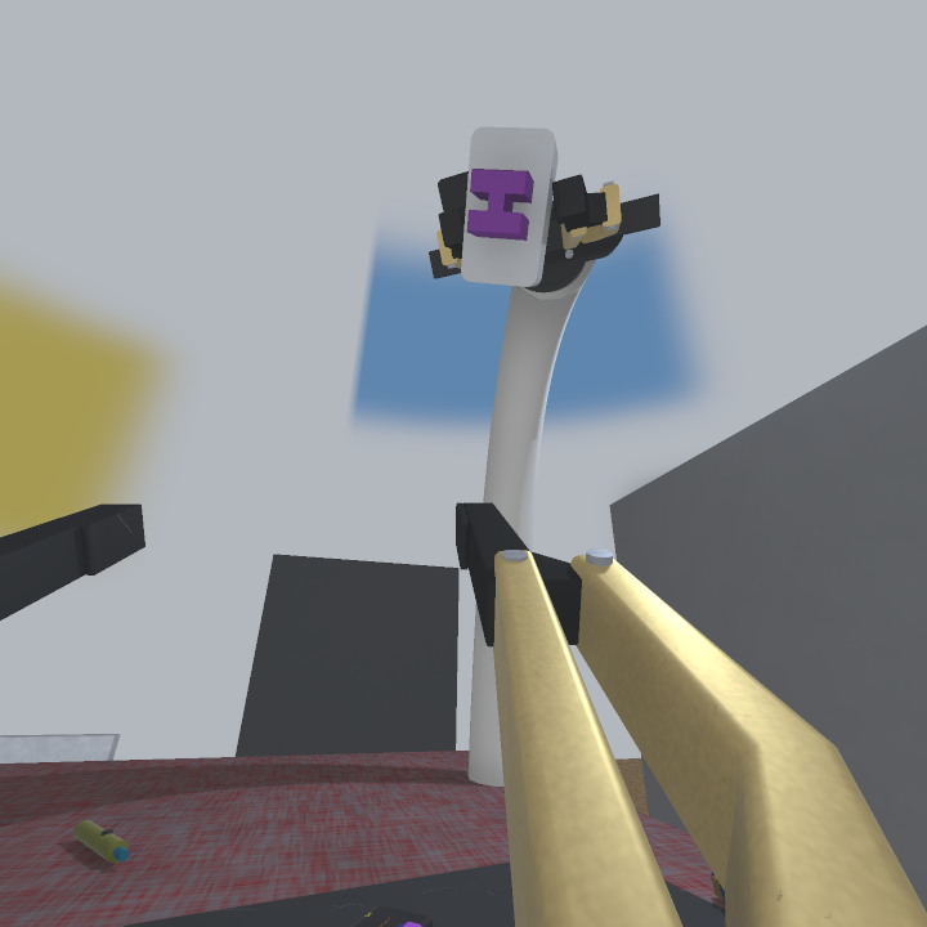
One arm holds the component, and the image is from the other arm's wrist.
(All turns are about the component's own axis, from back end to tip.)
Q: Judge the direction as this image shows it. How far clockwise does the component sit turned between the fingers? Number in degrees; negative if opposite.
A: 16.4
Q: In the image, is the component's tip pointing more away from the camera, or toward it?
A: Toward
